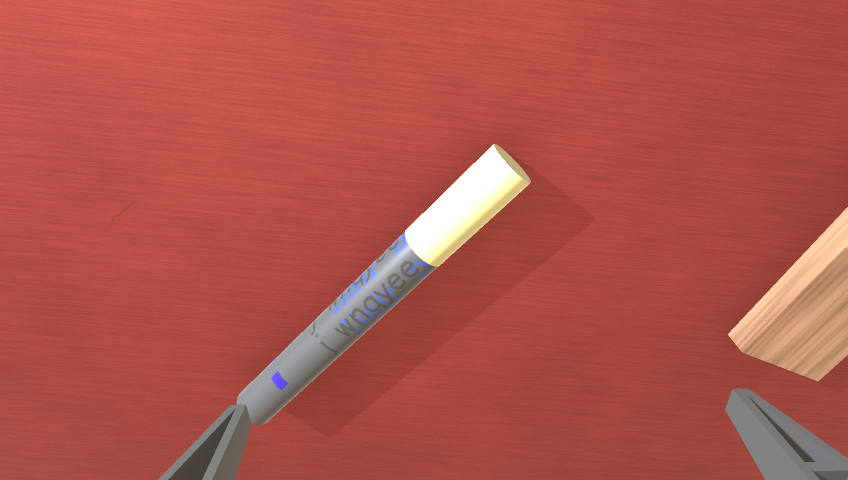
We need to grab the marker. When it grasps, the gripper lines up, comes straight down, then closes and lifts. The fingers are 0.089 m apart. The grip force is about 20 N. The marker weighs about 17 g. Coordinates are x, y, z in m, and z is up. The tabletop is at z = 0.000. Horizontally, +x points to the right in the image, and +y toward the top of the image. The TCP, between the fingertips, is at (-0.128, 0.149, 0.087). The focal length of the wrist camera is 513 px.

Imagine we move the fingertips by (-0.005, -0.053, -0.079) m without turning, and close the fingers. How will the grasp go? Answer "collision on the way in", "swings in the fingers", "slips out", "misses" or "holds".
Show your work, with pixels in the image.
Open fingertips: (321, 346) and (562, 339)
Their height above the table: 0.008 m
Way in: a finger hits the marker at (310, 365).
Answer: collision on the way in

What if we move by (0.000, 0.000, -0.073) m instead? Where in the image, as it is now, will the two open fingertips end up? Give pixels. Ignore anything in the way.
(316, 227) and (604, 217)

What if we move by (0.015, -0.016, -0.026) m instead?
(350, 376) and (713, 365)
